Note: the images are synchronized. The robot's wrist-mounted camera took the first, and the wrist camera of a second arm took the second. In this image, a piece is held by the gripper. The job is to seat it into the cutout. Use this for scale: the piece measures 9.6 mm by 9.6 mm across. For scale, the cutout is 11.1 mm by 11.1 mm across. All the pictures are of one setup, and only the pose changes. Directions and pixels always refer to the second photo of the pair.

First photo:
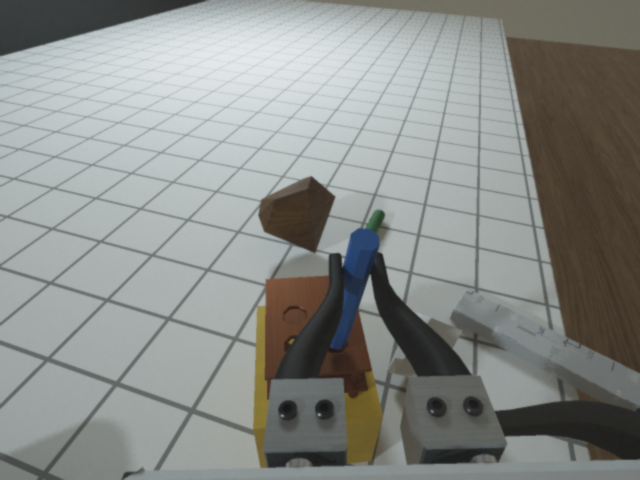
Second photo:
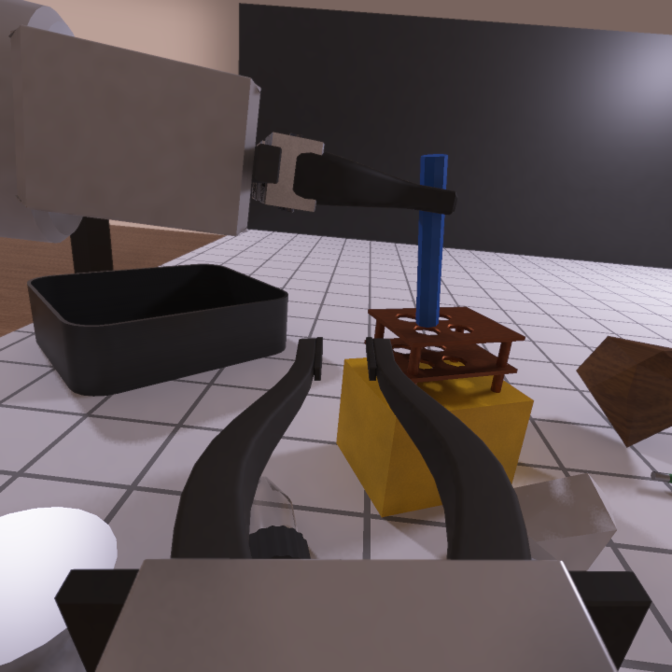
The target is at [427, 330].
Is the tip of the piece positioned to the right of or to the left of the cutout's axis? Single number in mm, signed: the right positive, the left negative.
-0.5
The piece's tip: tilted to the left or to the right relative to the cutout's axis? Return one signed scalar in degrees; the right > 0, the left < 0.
6
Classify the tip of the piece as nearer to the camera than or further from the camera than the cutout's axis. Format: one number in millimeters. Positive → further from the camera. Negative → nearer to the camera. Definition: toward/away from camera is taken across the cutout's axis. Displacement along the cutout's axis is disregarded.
-0.5
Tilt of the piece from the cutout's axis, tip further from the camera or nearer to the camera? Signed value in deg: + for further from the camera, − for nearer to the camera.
8
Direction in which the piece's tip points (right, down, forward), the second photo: [0.05, 0.89, 0.45]

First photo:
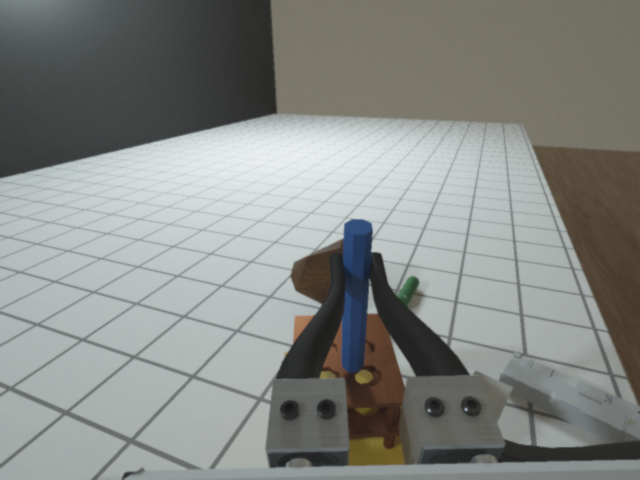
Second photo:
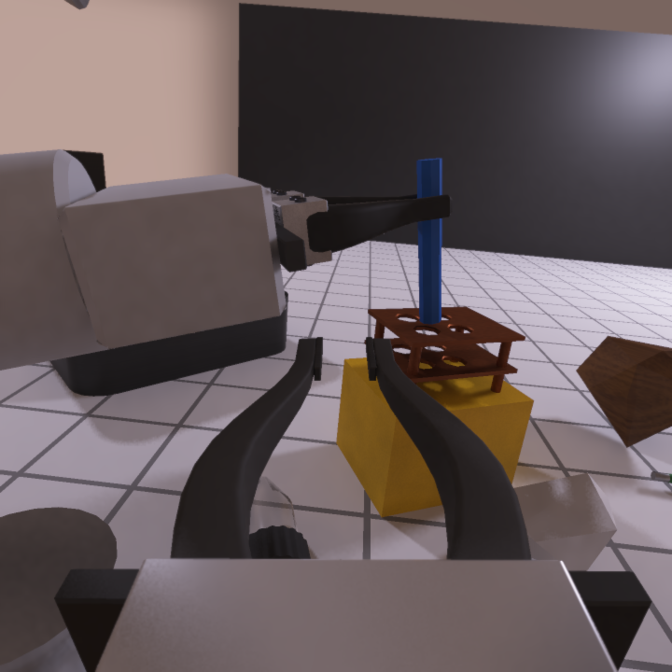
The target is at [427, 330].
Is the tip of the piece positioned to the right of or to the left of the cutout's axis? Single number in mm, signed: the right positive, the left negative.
0.8
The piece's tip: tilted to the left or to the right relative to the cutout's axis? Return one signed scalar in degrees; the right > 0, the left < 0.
9
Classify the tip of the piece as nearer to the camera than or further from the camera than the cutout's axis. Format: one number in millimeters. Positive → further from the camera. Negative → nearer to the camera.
8.1
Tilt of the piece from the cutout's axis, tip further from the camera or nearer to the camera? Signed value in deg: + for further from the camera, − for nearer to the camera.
5
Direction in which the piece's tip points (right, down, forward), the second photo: [0.09, 0.92, 0.39]

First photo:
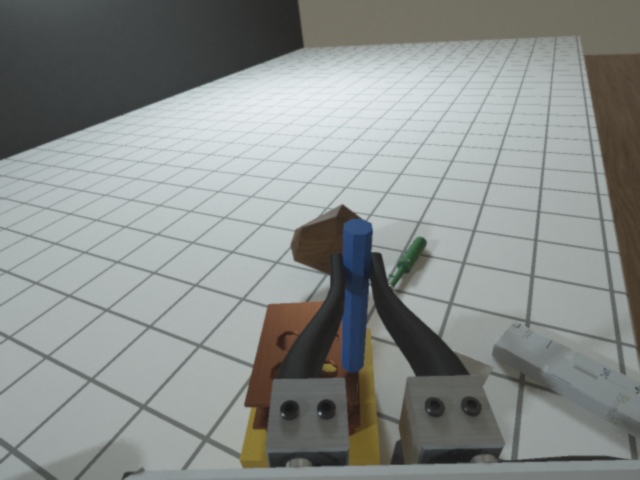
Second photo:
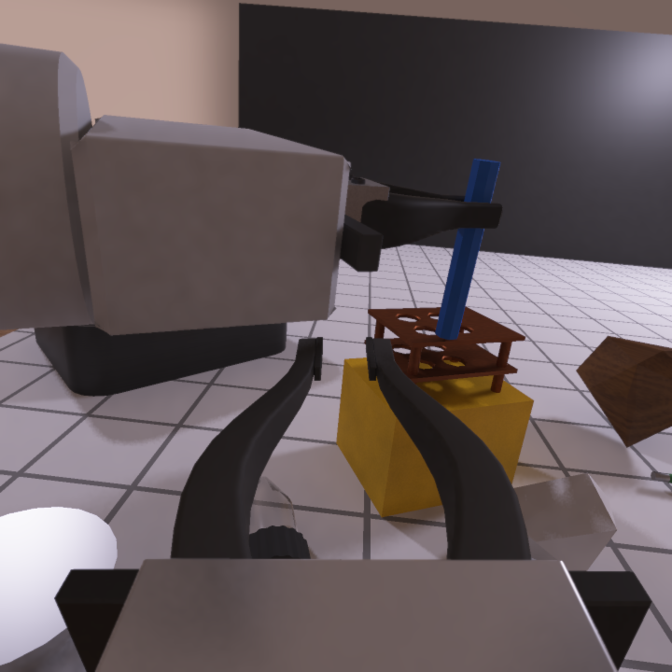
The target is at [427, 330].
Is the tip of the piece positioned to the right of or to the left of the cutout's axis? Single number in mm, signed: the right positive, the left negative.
8.9
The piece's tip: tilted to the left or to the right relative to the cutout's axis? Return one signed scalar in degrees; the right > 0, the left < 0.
-3
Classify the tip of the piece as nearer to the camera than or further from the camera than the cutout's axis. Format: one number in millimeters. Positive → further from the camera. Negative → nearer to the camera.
-9.3
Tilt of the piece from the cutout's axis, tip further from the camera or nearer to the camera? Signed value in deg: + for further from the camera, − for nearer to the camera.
5
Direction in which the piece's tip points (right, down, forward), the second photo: [-0.10, 0.90, 0.43]

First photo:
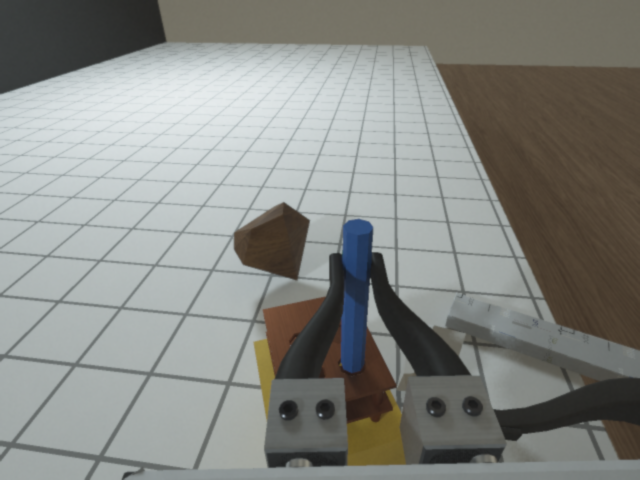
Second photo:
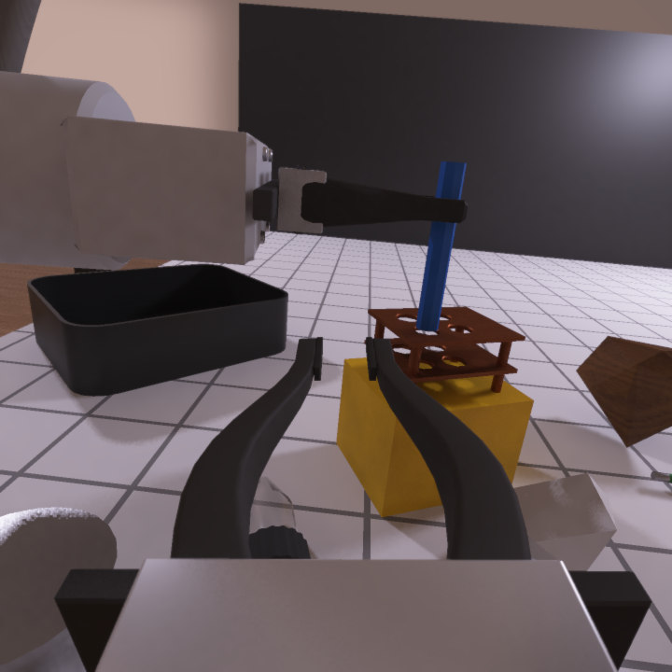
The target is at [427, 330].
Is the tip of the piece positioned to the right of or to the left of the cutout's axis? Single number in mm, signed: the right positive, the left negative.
-0.2
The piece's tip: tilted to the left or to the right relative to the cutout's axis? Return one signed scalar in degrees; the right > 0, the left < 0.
0
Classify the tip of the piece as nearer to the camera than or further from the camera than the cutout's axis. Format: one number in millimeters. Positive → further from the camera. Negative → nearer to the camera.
-0.2
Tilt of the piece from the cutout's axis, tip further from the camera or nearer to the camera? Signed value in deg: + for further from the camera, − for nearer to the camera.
0
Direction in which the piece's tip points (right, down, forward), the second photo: [-0.08, 0.94, 0.34]

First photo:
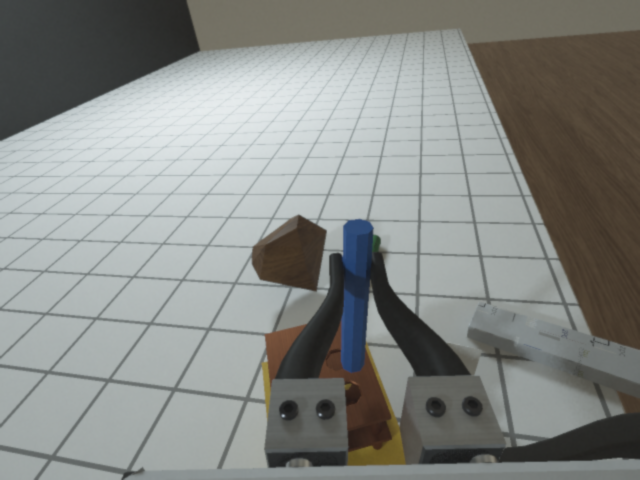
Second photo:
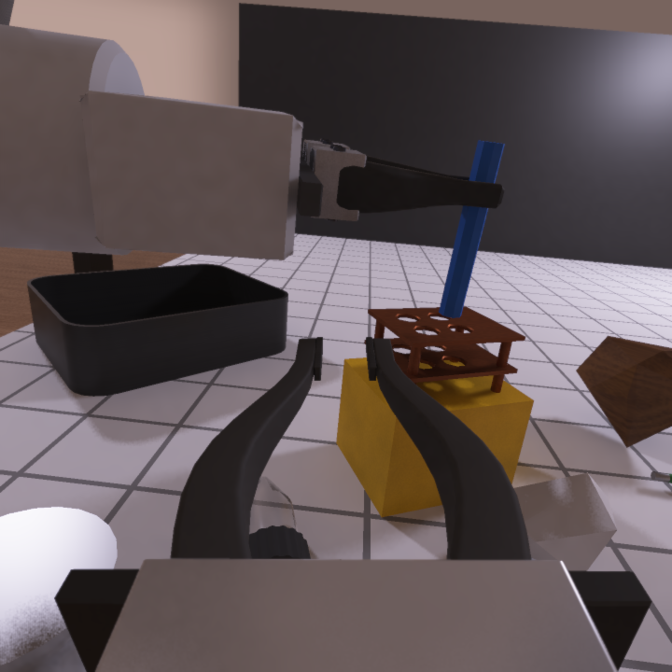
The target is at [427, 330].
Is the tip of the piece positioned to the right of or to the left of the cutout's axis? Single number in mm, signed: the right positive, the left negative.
8.9
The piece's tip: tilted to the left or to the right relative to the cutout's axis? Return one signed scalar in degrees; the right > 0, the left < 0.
-3
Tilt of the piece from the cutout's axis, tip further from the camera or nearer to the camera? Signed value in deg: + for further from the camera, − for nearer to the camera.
5
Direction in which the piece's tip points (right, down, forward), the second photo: [-0.11, 0.89, 0.43]

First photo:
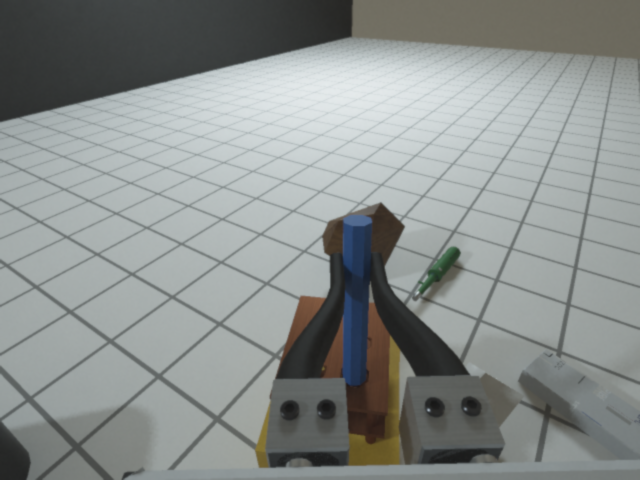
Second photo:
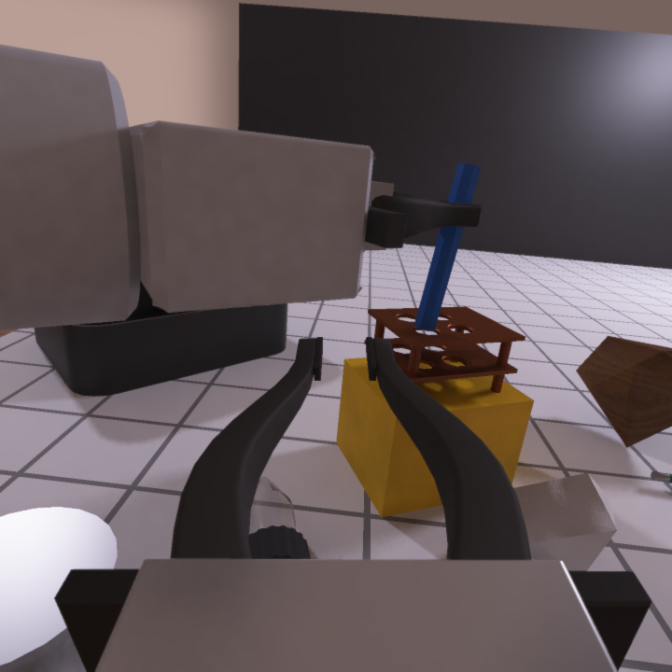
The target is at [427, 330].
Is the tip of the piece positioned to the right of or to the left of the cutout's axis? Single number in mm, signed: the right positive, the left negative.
-1.4
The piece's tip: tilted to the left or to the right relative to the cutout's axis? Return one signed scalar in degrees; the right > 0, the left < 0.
-6
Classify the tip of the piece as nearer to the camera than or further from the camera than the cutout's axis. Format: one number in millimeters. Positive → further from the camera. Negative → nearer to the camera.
-0.8
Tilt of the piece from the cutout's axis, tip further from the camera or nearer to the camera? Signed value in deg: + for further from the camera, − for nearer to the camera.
-6
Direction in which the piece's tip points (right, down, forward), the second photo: [-0.21, 0.94, 0.27]
